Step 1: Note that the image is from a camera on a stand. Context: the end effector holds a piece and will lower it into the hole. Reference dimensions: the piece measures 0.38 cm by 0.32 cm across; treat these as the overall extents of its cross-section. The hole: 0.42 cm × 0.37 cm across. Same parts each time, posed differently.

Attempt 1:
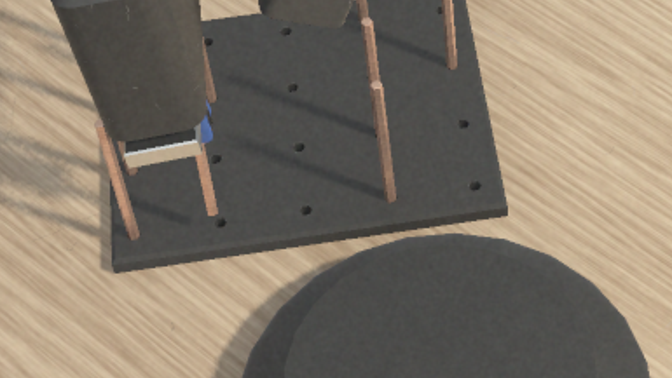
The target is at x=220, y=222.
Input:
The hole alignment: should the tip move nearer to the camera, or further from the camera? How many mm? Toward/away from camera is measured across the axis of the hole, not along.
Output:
3.7 mm further
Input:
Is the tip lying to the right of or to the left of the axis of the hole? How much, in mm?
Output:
1.6 mm left
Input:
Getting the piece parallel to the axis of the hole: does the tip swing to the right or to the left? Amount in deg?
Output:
1 deg right
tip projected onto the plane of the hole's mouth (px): x=217, y=232
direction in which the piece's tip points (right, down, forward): [0.00, 0.67, 0.74]
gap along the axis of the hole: 10.6 mm

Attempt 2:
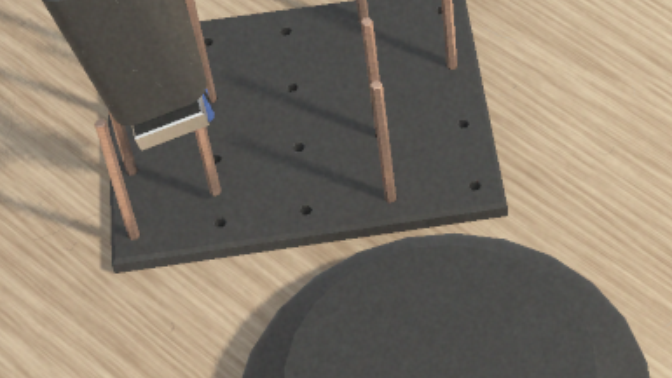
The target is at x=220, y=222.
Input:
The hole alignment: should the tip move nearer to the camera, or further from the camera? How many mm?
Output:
10.1 mm nearer
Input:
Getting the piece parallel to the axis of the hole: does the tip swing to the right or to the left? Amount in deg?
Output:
0 deg
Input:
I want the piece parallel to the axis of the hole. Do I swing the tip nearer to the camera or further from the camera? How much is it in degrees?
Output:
0 deg
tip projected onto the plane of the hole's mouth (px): x=217, y=198
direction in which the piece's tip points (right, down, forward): [0.03, 0.66, 0.75]
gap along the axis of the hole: 3.5 mm

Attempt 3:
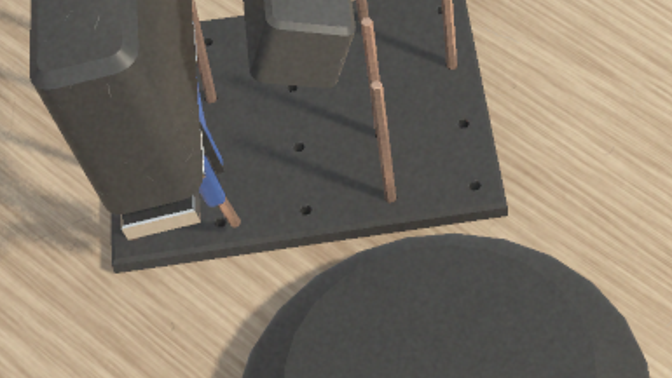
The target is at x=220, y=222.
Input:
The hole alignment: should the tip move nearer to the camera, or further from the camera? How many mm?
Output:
6.0 mm further
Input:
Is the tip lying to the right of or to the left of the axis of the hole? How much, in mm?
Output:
4.8 mm right
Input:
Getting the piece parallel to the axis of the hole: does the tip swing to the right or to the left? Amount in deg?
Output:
7 deg left
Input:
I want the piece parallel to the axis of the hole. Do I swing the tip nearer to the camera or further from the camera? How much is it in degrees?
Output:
17 deg nearer
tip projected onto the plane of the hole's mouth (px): x=237, y=232
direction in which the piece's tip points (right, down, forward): [0.07, 0.39, 0.92]
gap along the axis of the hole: 5.4 mm

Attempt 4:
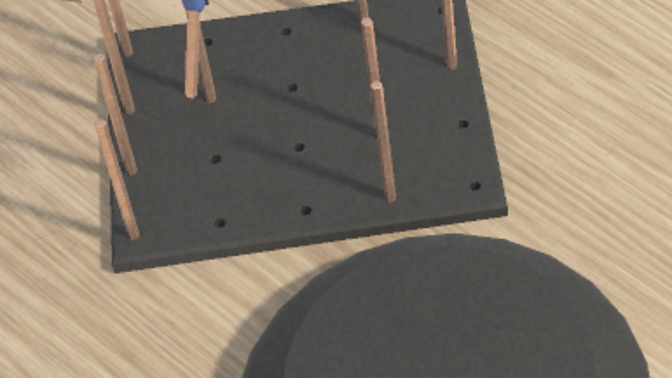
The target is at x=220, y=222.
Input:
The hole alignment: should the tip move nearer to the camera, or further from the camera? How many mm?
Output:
1.2 mm further
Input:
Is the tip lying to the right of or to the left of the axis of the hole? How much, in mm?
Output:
0.5 mm right
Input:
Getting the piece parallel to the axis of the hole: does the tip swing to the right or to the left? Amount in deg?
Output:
10 deg right
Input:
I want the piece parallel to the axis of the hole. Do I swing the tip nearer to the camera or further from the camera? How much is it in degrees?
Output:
0 deg
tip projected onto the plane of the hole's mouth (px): x=222, y=224
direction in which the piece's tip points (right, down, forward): [-0.15, 0.70, 0.70]
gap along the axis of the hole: 65.0 mm

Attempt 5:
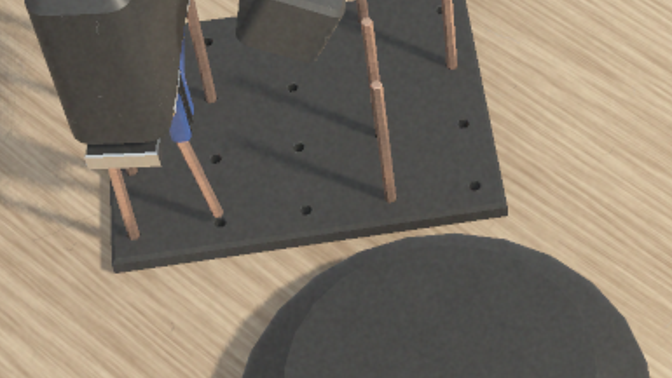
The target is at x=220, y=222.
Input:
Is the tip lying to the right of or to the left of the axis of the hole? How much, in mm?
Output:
0.2 mm right
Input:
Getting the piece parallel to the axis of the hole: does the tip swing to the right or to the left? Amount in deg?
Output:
9 deg left
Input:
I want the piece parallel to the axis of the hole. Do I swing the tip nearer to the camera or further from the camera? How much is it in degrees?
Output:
6 deg further
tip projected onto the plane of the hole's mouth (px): x=220, y=222
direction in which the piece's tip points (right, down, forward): [0.21, 0.69, 0.69]
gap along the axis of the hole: 4.4 mm

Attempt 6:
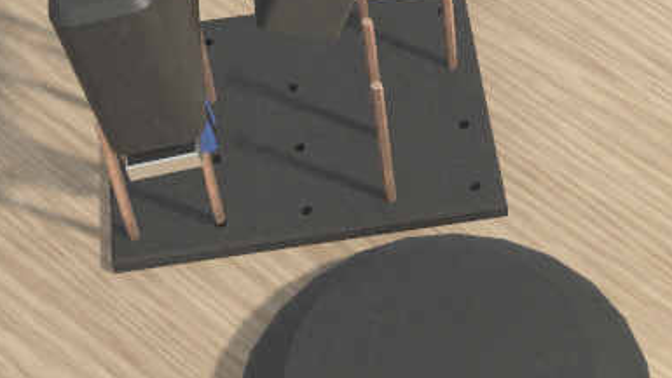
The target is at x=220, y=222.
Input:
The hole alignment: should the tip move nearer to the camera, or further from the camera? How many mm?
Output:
0.0 mm
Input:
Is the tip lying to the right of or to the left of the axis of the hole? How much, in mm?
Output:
0.0 mm
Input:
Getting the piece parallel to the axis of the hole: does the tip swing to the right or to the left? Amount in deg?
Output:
0 deg
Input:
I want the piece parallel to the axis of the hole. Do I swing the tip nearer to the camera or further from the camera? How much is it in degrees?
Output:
0 deg
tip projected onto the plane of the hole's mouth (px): x=220, y=222
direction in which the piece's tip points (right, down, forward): [0.03, 0.66, 0.75]
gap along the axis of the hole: 1.2 mm

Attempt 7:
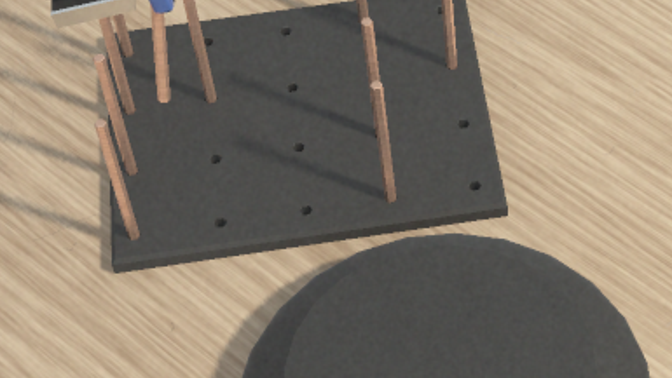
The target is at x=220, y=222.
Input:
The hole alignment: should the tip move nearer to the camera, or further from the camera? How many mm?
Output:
1.8 mm further
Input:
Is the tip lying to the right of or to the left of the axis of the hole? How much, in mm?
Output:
7.6 mm left
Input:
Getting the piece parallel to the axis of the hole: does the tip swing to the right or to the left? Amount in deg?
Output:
7 deg right
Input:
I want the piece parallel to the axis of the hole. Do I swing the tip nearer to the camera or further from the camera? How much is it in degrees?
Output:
2 deg further
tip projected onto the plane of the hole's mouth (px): x=198, y=232
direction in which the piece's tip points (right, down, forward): [-0.08, 0.71, 0.70]
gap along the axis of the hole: 66.2 mm

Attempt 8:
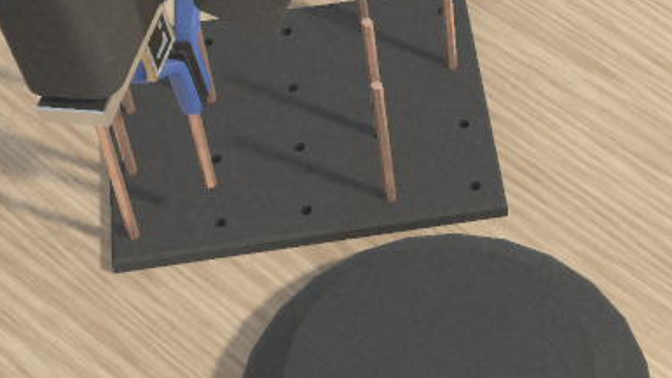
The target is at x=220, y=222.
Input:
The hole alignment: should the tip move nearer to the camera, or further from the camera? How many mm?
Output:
0.1 mm nearer
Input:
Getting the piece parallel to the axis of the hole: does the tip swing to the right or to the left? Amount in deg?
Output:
0 deg
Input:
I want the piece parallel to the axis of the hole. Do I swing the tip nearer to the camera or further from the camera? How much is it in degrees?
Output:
0 deg
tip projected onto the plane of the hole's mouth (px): x=220, y=222
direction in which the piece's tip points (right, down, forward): [0.03, 0.67, 0.74]
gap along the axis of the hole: 20.2 mm
